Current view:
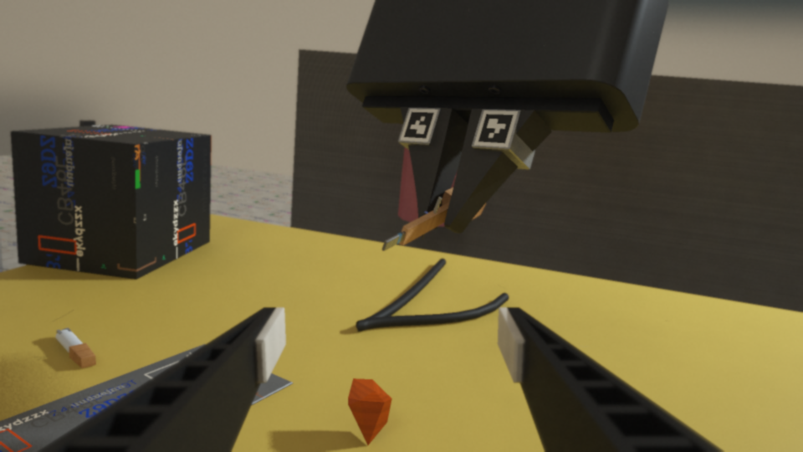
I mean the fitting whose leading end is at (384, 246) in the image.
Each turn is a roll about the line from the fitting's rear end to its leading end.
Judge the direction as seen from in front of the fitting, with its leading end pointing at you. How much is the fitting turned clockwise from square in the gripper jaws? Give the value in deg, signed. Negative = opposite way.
28
